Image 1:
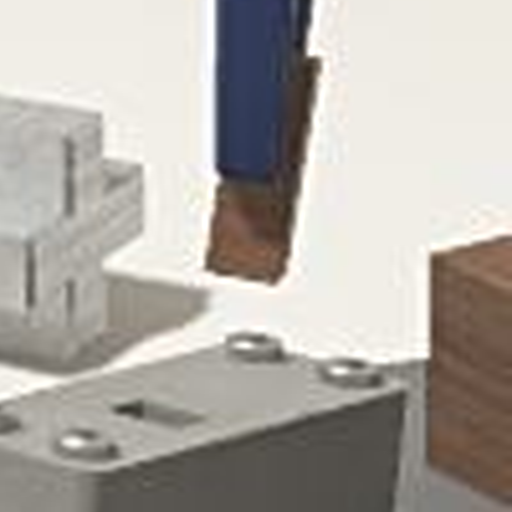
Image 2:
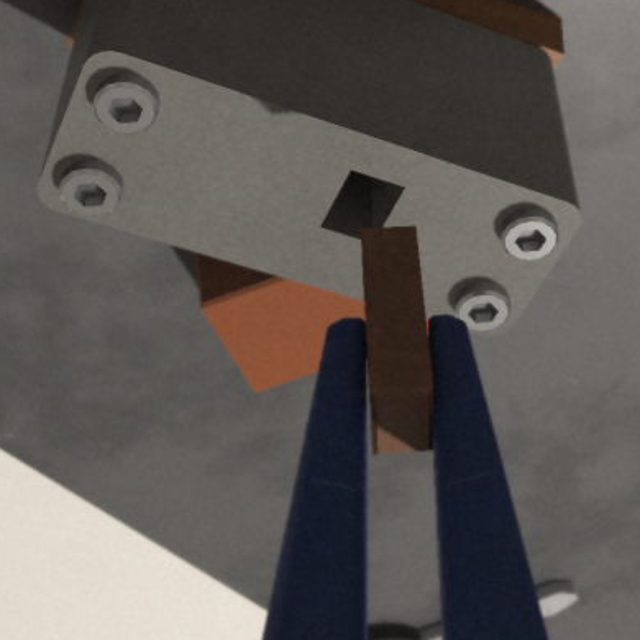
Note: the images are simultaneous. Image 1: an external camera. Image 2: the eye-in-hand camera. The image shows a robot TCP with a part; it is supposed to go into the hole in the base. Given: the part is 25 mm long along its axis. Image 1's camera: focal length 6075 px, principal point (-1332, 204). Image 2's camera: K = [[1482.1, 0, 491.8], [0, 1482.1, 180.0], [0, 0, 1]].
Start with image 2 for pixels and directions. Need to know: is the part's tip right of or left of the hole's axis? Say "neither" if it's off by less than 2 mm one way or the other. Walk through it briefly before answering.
Tip at (389, 255), hole at (362, 207)
Gap along the axis ≈ 17.6 mm
Pushed straight in, it lands at (385, 151)
Its miss has a component of 24.4 px right
Scale that way ≈ 8.77 px/mm
Offset = 24.4 / 8.77 = 2.8 mm
Answer: Right

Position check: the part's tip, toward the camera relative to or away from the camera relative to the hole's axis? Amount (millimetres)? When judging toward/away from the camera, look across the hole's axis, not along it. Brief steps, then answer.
Image 2: tip at (389, 255), hole at (362, 207)
Image 1: tip at (244, 274), hole at (158, 414)
Let g be the gap along the axis, d the offset away from image 2's camera, and s the offset to the right in image 2
s ≈ 2.8 mm
In image 2 it looks 5.0 mm out along the axis: 0.65 g + 0.76 d - 0.01 s = 5.0
In image 1 it looks 15.8 mm out along the axis: 0.96 g + 0.04 d - 0.26 s = 15.8
Solving: g = 17.6 mm, d = -8.4 mm
Answer: 8.4 mm toward

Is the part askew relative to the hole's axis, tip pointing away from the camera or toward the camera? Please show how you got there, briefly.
Tip at (389, 255)
20 mm back along its center line: (399, 389)
If it were straight, that would be at (394, 399)
The difference has a component of 9.7 px toward the camera
At about 7.36 px/mm, that's 9.7 / 7.36 = 1.3 mm
Its tail end leans asin(1.3 / 20) = 4° that way, so its tip points away from the camera
Answer: Away

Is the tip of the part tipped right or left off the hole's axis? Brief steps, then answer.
Tip at (389, 255)
20 mm back along its center line: (399, 389)
If it were straight, that would be at (394, 399)
The difference has a component of 5.8 px right
At about 10.78 px/mm, that's 5.8 / 10.78 = 0.5 mm
Its tail end leans asin(0.5 / 20) = 1° that way, so its tip points left
Answer: Left

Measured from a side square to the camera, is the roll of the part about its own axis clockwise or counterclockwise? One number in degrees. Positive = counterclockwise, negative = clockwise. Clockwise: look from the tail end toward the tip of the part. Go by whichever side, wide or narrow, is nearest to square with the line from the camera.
-2

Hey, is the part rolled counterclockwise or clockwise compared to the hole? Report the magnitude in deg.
25° counterclockwise

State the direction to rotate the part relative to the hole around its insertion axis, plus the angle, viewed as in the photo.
clockwise, 25°
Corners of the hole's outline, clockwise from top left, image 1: (104, 409), (141, 399), (212, 419), (175, 429)
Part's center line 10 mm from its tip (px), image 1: (259, 186)
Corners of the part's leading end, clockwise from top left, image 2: (365, 229), (410, 226), (411, 281), (367, 283)
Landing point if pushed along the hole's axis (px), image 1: (229, 431)
